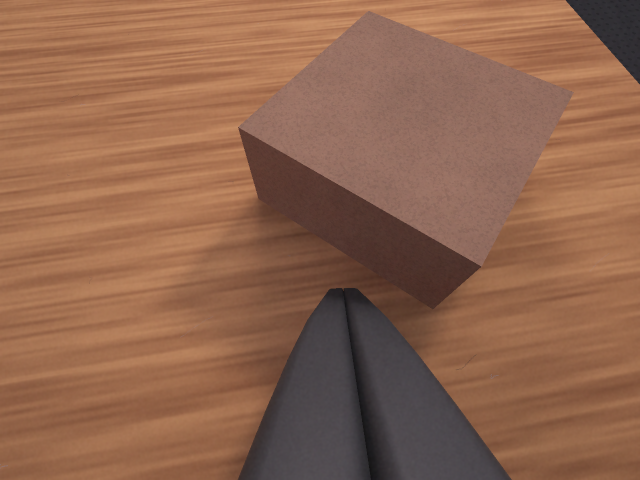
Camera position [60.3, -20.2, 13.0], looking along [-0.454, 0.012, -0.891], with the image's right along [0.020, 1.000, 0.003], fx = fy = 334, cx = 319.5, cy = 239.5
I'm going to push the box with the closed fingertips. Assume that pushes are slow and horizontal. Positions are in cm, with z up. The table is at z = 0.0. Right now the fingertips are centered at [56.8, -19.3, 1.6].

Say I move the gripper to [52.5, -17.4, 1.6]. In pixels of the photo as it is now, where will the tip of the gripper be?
[385, 194]

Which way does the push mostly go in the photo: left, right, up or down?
up

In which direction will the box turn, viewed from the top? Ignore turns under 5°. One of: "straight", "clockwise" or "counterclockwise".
straight
